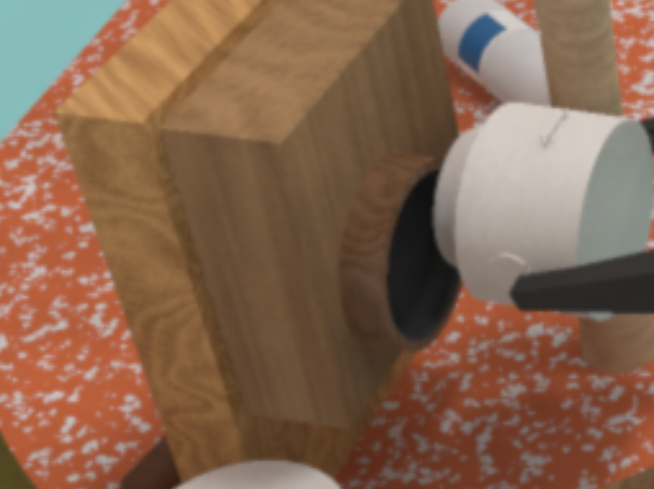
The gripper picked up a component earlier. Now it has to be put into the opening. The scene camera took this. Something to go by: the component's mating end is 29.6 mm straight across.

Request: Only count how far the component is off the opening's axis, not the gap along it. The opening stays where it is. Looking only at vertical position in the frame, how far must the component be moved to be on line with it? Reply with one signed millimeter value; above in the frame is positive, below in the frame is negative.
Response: -12.8 mm

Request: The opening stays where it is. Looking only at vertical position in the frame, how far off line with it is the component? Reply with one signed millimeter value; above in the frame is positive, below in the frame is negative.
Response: +12.8 mm

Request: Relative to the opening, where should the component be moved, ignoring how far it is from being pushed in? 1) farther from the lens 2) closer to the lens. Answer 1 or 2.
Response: 2

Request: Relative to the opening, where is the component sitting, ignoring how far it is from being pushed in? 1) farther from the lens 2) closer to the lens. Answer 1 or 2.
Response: 1

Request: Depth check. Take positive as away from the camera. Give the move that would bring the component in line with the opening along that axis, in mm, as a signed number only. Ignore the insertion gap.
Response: -10.2
